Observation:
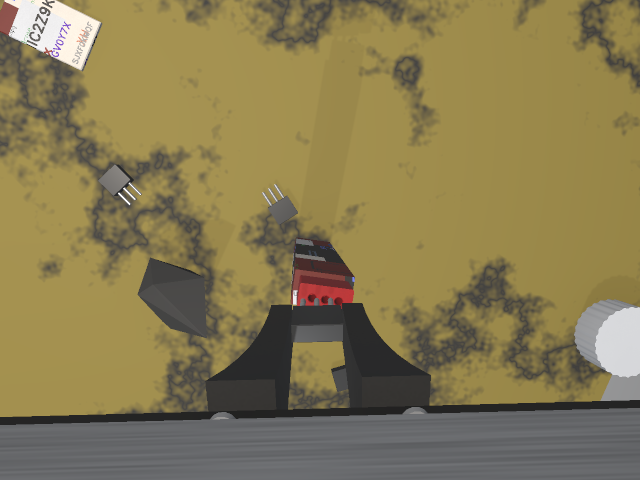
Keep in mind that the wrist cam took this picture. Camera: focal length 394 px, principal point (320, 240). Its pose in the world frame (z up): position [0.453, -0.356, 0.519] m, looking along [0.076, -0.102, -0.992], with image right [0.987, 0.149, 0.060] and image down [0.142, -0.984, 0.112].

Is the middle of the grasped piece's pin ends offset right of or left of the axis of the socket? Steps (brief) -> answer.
Leading end at (316, 300), socket at (325, 299)
Gap along the axis ≈ 2.5 mm
Pushed straight in, it lands at (316, 298)
Its miss has a component of 8.5 px left
Scale that way ≈ 2.64 px/mm
Offset = 8.5 / 2.64 = 3.2 mm
=> left
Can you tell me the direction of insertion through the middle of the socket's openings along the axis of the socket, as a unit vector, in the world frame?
[0.00, 0.00, -1.00]
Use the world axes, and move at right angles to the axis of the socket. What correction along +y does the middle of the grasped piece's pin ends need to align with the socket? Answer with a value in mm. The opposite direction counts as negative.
0.0
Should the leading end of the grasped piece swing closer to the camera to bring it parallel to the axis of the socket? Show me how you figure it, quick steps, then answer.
Leading end at (316, 300)
20 mm back along its center line: (317, 325)
If it were straight, that would be at (320, 316)
The difference has a component of 7.8 px farther from the camera
At about 3.0 px/mm, that's 7.8 / 3.0 = 2.6 mm
Its tail end leans asin(2.6 / 20) = 7° that way, so its leading end points closer to the camera
=> no
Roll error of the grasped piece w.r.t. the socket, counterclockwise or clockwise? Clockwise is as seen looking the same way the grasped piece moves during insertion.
counterclockwise
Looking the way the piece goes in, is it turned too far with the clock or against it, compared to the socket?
Against it
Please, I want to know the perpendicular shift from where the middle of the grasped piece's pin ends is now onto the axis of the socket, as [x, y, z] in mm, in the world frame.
[3.4, 0.0, 0.0]
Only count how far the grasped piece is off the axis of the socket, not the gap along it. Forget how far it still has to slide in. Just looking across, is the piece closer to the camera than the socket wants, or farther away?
closer
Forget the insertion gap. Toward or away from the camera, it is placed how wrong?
Too much toward the camera
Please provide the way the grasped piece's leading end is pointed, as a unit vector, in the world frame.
[0.02, 0.15, -0.99]
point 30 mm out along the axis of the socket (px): (332, 325)
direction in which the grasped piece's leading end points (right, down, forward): [-0.02, -0.25, 0.97]
